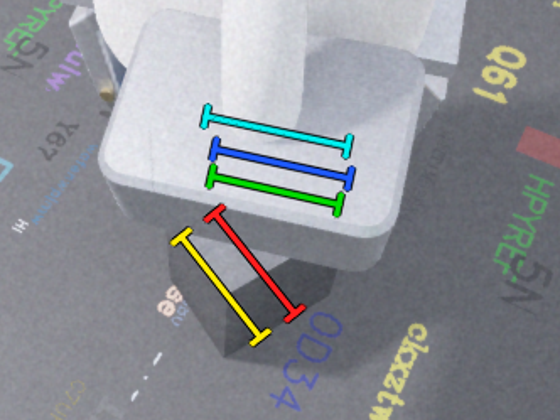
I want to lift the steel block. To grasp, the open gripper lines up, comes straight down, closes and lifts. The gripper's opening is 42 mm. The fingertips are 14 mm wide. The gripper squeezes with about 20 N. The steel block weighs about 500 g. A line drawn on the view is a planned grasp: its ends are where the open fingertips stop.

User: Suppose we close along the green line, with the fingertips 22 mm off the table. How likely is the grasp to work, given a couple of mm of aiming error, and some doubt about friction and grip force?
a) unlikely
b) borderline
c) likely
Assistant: a
